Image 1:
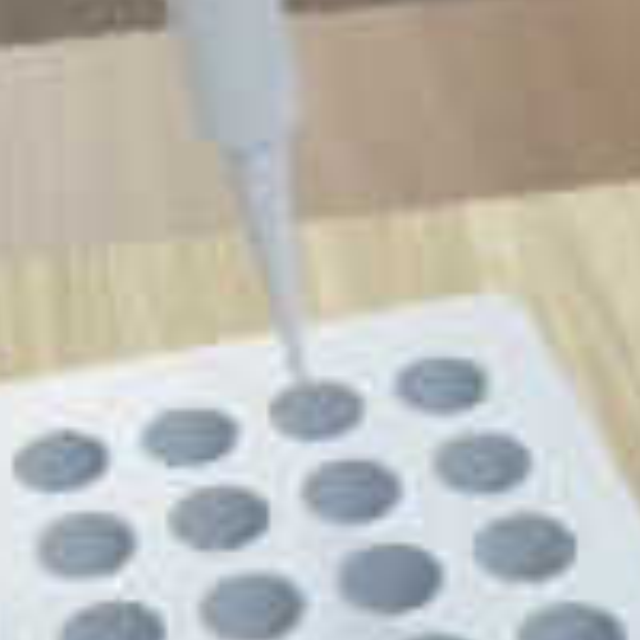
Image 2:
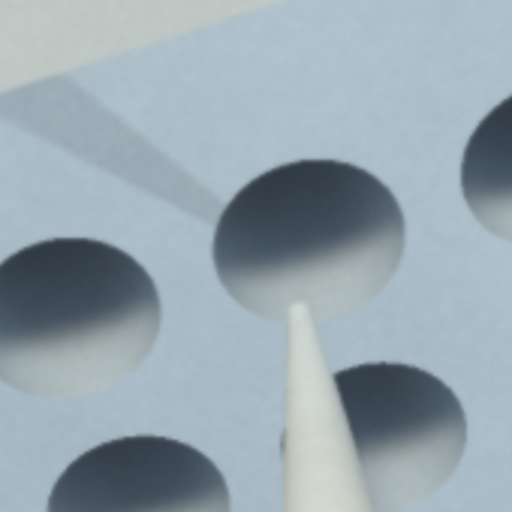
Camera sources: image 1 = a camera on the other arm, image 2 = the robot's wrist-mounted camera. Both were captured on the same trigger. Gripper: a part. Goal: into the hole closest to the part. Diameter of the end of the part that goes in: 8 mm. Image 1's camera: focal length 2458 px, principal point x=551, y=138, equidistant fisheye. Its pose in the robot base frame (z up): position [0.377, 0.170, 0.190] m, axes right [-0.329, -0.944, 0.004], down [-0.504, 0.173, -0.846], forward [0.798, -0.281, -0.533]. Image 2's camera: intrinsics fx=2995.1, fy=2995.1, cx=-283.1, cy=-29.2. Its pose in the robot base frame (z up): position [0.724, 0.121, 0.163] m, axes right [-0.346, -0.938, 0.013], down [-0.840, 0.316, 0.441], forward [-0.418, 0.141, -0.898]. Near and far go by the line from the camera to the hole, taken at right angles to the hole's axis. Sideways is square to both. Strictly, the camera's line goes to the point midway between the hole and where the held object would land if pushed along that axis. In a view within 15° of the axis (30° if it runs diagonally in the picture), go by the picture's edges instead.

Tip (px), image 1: x=300, y=379
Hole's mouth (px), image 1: x=316, y=410
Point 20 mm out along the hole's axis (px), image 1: x=308, y=281
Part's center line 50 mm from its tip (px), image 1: x=230, y=33
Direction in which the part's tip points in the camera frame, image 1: [0.10, 0.84, 0.53]
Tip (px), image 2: x=299, y=313
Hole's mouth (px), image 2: x=309, y=242
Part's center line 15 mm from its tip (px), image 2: x=319, y=452
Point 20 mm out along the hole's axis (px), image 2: x=373, y=420
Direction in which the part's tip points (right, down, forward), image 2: [0.10, -0.44, 0.89]
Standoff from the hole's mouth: 6 mm
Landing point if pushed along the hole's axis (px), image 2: x=282, y=263
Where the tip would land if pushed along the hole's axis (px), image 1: x=303, y=417
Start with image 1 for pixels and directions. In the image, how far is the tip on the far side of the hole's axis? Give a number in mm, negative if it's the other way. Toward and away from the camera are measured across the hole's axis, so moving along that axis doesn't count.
-1
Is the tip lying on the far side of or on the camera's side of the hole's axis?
Camera's side
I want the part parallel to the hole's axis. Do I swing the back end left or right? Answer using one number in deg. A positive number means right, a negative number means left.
+6
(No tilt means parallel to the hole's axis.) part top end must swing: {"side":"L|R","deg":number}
{"side":"R","deg":6}
